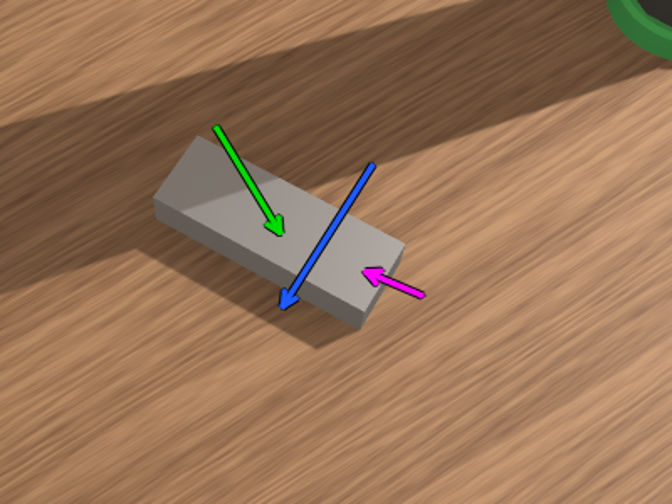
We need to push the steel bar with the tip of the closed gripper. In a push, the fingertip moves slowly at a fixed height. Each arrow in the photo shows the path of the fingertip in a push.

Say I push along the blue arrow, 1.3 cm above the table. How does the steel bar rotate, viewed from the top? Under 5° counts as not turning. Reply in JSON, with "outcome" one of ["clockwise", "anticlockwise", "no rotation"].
{"outcome": "clockwise"}
